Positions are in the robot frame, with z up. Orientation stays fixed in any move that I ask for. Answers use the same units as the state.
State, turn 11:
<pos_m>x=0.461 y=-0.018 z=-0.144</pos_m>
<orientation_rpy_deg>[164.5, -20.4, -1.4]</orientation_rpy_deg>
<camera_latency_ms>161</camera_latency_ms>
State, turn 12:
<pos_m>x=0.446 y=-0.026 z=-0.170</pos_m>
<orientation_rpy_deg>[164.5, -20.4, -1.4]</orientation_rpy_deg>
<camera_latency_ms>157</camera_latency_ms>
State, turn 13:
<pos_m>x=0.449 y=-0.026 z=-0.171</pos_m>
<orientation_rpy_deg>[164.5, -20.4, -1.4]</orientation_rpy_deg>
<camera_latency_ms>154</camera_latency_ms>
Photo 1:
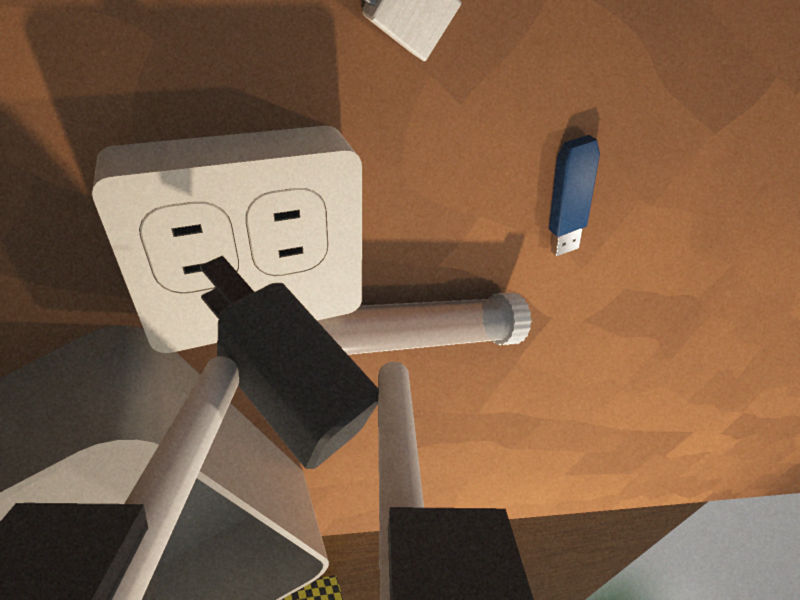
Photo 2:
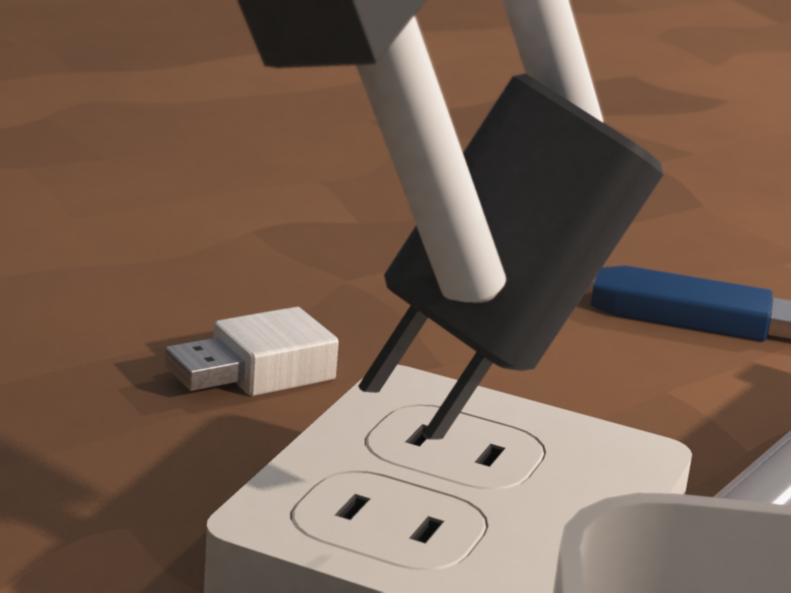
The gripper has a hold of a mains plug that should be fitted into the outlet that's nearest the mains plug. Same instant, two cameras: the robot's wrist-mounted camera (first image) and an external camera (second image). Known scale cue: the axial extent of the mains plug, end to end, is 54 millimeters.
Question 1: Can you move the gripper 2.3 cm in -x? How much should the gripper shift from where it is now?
x=-0.023 y=0.000 z=0.000
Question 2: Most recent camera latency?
154 ms
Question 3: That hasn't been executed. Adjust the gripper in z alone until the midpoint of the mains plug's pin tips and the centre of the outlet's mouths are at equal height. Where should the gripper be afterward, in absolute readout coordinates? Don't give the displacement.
x=0.449 y=-0.026 z=-0.187
